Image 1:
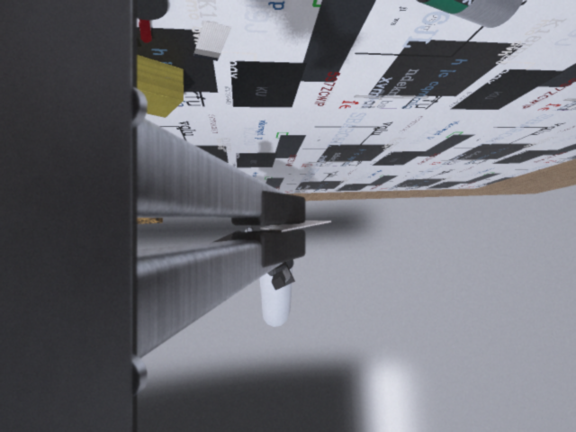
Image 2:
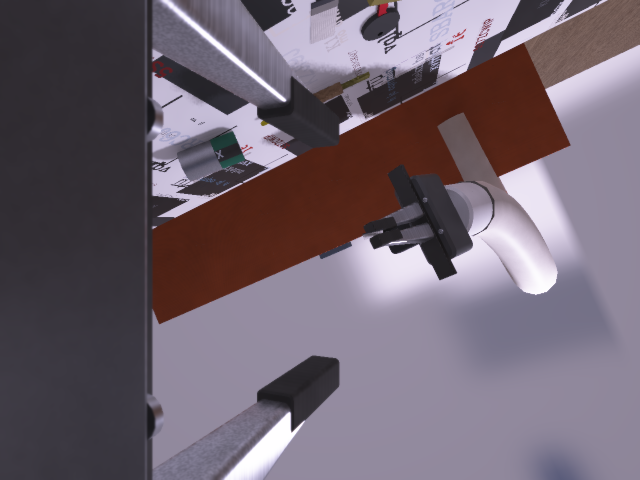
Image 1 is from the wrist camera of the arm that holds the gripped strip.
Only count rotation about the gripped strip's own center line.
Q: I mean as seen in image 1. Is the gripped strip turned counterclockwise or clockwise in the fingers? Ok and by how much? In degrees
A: Counterclockwise, 10°
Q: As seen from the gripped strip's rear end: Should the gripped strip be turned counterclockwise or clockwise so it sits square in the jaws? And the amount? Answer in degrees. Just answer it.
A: Clockwise, 10°
